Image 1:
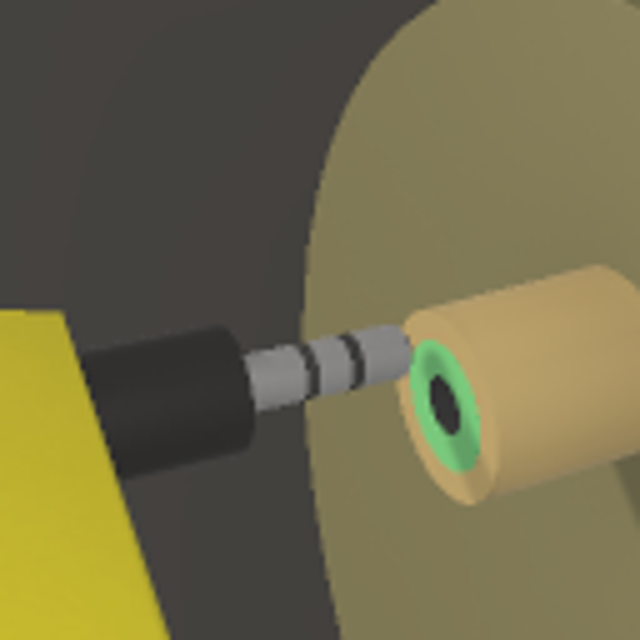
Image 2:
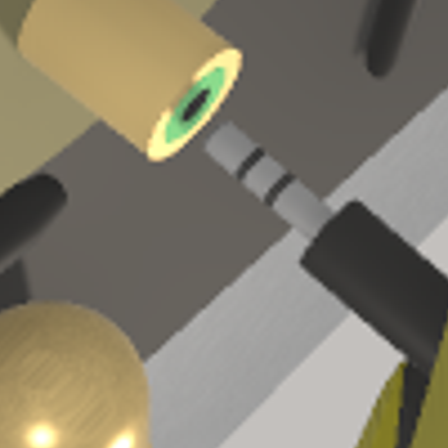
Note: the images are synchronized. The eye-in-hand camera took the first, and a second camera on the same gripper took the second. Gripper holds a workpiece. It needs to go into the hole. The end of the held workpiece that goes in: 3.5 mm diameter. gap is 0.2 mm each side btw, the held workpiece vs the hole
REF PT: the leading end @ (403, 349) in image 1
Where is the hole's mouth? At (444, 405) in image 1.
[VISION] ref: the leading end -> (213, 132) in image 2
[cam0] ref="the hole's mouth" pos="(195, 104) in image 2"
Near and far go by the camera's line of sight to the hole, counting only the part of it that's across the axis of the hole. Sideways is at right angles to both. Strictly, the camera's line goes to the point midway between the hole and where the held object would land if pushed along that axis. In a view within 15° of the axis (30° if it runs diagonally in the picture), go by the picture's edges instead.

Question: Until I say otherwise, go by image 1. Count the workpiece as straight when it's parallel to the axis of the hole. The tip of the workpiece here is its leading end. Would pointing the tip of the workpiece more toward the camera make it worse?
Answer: No
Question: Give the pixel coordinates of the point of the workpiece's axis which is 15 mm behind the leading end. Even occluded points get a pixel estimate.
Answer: (212, 391)
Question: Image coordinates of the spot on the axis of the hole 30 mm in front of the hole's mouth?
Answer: (39, 521)
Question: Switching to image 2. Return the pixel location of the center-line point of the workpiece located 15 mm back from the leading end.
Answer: (336, 239)
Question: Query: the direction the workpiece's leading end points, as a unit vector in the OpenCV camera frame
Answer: [-0.76, -0.65, 0.06]
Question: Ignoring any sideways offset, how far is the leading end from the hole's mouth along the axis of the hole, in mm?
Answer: 2 mm
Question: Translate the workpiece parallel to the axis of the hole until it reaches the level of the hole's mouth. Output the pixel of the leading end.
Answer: (198, 120)
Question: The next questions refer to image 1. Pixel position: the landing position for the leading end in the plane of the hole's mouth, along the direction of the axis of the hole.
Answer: (424, 343)
